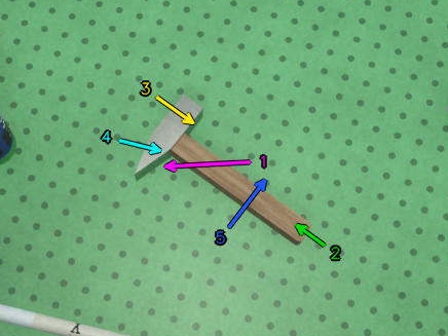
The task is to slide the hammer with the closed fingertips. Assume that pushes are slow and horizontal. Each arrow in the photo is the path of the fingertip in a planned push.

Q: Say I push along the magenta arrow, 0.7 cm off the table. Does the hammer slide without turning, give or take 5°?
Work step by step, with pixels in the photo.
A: The push goes from [249, 162] to [166, 166].
In the photo, it goes mostly left.
The center of mass is at [177, 139].
The push's line passes below the center of mass.
Pushing left, below the center of mass, turns it clockwise.
Answer: No
